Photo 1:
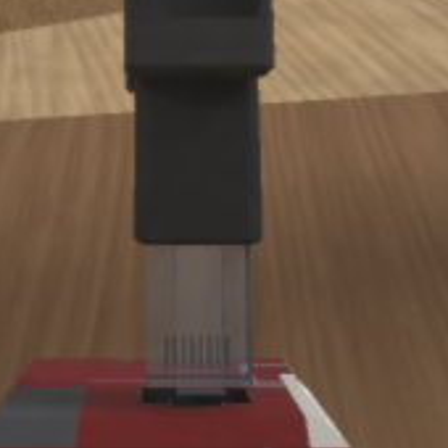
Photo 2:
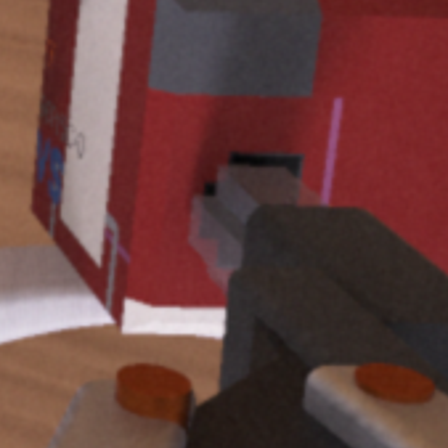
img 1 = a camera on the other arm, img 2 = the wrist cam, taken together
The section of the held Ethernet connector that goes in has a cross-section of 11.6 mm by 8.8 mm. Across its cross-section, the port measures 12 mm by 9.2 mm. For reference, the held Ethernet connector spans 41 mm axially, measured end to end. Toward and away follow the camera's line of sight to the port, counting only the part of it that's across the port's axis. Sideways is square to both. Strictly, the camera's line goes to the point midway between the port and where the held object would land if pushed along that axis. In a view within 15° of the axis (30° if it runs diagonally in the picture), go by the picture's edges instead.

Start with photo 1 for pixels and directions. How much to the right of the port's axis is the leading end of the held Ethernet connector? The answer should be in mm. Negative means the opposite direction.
0.4

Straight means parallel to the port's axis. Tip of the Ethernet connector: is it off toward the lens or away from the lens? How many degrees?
Away from the lens, 3°

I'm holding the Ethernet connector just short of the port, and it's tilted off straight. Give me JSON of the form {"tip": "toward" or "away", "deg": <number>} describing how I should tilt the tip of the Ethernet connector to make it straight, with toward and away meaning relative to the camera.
{"tip": "toward", "deg": 3}

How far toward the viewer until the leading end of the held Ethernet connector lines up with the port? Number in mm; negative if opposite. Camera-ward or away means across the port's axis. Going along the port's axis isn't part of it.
-2.2

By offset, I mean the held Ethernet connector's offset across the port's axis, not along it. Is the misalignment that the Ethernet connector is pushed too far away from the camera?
No

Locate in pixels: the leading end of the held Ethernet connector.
(198, 381)

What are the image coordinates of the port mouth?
(194, 394)

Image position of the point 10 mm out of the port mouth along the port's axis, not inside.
(193, 298)

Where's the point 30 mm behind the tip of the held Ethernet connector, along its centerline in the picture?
(195, 105)

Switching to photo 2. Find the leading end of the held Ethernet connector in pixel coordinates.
(244, 219)

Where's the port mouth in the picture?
(259, 211)

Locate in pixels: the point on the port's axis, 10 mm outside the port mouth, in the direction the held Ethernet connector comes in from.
(303, 247)

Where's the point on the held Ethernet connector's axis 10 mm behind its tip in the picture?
(281, 256)

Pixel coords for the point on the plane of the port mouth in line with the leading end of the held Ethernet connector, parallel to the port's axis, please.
(237, 213)

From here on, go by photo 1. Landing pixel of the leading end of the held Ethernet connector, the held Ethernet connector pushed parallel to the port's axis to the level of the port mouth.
(198, 399)
